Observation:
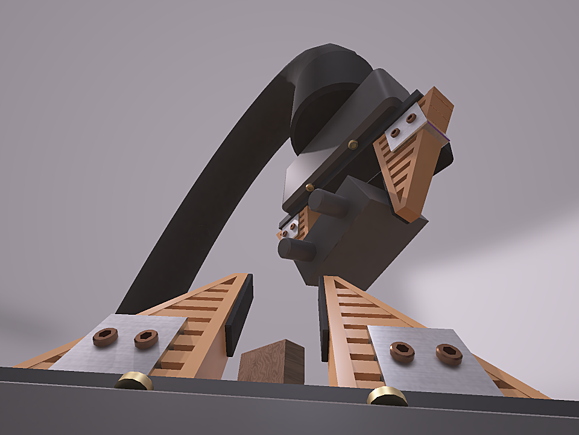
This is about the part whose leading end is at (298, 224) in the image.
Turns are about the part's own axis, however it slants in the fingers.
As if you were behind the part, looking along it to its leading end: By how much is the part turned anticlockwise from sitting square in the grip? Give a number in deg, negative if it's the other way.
-18

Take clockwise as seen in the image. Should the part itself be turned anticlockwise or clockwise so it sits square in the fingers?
clockwise

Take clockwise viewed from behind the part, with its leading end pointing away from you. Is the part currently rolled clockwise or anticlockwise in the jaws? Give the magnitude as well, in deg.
clockwise, 18°

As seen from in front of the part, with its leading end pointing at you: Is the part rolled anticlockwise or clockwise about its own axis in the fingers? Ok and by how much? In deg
anticlockwise, 18°
